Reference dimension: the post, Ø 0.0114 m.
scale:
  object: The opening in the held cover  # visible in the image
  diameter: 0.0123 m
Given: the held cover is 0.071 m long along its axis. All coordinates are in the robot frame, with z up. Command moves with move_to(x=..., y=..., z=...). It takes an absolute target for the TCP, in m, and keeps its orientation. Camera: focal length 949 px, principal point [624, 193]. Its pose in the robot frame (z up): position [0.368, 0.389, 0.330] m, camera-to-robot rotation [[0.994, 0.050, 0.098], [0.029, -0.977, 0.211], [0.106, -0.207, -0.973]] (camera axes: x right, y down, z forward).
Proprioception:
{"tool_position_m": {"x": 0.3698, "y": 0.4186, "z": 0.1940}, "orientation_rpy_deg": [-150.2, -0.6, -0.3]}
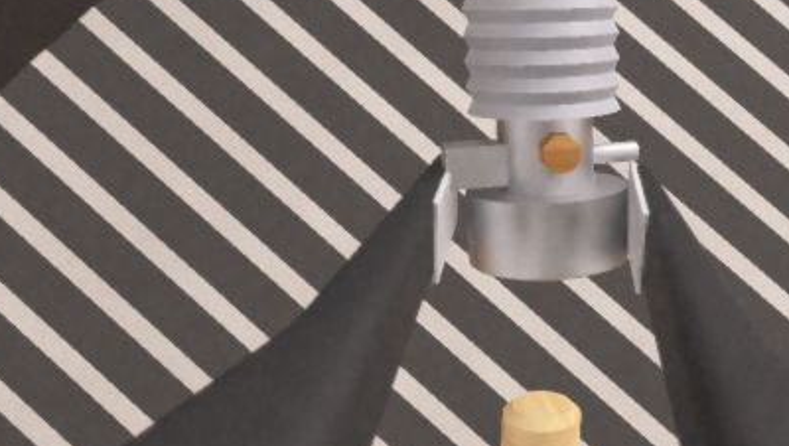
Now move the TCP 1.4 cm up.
move_to(x=0.3698, y=0.4186, z=0.2080)
